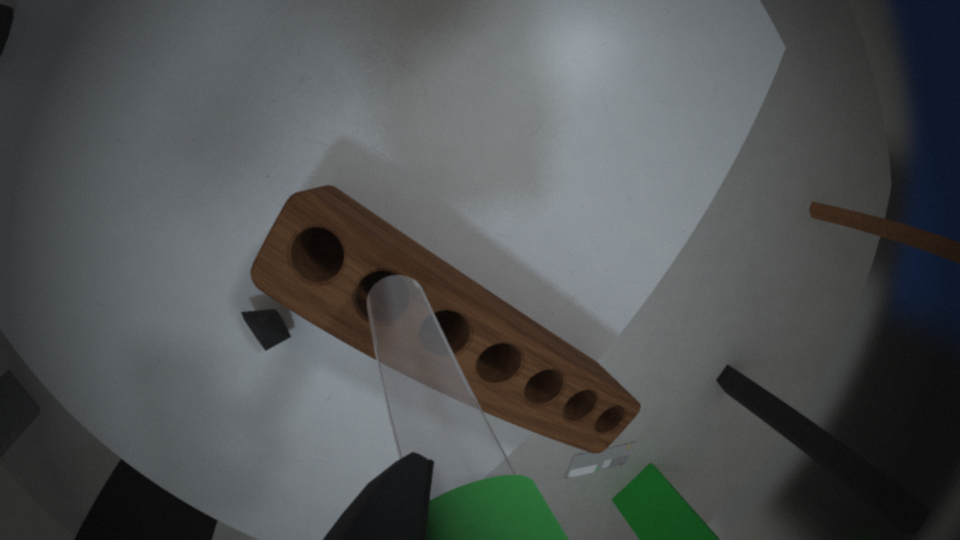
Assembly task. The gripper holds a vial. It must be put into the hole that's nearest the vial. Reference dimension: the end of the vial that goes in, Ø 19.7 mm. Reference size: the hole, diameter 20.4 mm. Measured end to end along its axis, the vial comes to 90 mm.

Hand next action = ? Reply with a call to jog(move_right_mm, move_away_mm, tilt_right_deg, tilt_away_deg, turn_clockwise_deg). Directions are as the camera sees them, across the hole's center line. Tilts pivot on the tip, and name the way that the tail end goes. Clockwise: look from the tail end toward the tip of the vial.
jog(-4.6, 3.9, -8, -9, 0)
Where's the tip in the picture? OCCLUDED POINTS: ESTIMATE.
(395, 300)
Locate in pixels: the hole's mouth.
(382, 298)
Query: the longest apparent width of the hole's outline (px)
55 px
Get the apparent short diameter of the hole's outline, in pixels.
51 px
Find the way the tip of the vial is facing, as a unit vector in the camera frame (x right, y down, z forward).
[-0.36, -0.41, 0.84]
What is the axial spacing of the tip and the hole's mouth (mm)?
12.0 mm
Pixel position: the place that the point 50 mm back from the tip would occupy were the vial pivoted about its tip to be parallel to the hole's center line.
(401, 388)
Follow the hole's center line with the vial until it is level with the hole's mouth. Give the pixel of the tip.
(395, 288)
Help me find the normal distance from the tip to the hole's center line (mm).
6.1 mm
